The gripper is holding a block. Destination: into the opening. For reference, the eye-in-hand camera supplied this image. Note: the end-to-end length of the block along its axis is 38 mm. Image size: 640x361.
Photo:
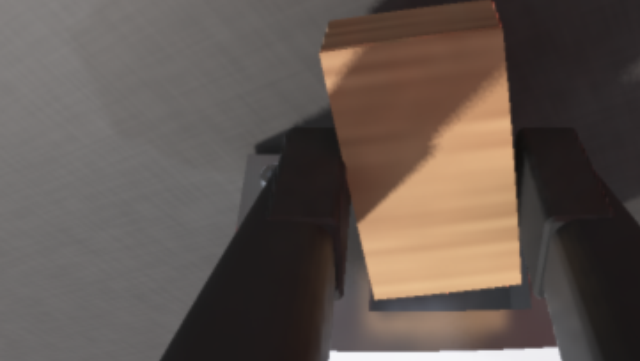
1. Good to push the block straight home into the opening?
No. Tilt the block's back end 12 degrees to the right and 18 degrees toward the viewer, pivoting on its tip. Move the block 1.7 mm away from the viewer. Then slide it straight in.

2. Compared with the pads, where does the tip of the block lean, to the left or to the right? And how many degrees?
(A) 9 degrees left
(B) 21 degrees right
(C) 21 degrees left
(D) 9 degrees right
D

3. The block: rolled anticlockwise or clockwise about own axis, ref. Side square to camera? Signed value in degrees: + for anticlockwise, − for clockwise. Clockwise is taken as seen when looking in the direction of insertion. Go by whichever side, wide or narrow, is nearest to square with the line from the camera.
-3
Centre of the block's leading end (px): (446, 270)
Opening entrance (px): (449, 272)
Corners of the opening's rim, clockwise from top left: (370, 235), (522, 233), (531, 308), (368, 311)
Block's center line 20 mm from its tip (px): (429, 154)
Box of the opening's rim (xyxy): [368, 233, 531, 311]
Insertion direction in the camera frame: [0.00, 0.67, 0.74]
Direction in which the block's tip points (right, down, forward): [0.15, 0.87, 0.46]
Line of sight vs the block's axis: 49 degrees
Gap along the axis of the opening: 3.3 mm
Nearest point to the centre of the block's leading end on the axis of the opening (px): (450, 261)
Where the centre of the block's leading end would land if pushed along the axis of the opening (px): (444, 281)
